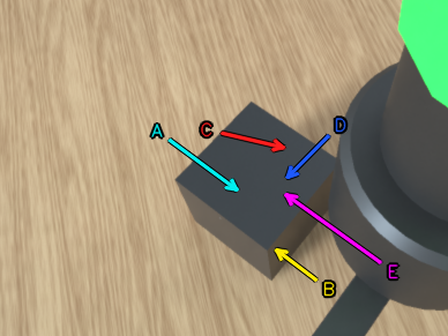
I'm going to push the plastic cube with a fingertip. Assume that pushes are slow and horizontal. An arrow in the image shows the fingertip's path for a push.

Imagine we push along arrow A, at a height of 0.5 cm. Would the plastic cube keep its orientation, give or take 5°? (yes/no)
yes

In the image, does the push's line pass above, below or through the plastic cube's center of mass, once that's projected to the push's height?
Through it

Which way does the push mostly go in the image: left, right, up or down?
right
